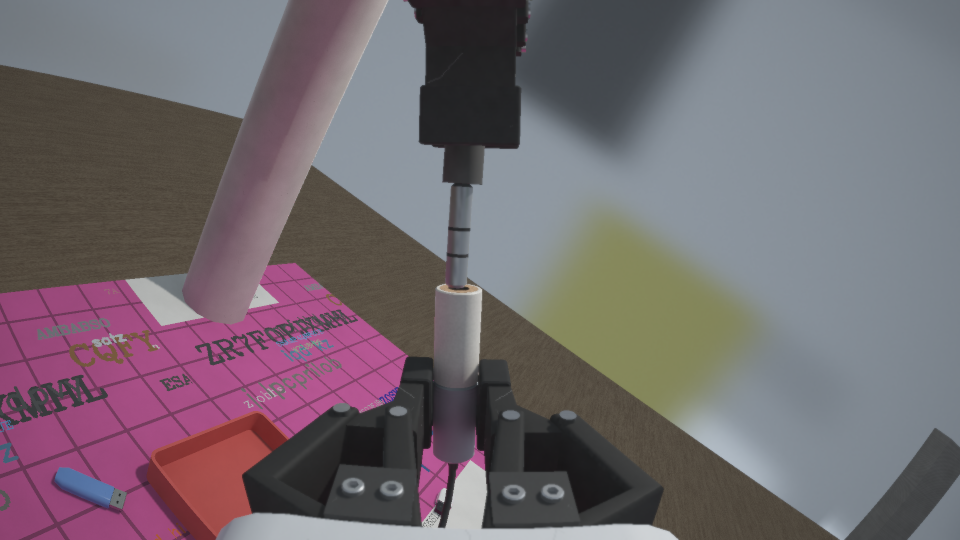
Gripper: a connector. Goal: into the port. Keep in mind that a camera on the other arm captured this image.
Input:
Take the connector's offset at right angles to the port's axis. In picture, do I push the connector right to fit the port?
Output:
Yes
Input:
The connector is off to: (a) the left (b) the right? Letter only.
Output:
a
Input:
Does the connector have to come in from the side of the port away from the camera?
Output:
No
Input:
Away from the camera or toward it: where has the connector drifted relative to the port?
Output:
Toward it
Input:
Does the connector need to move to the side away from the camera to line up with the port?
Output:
Yes
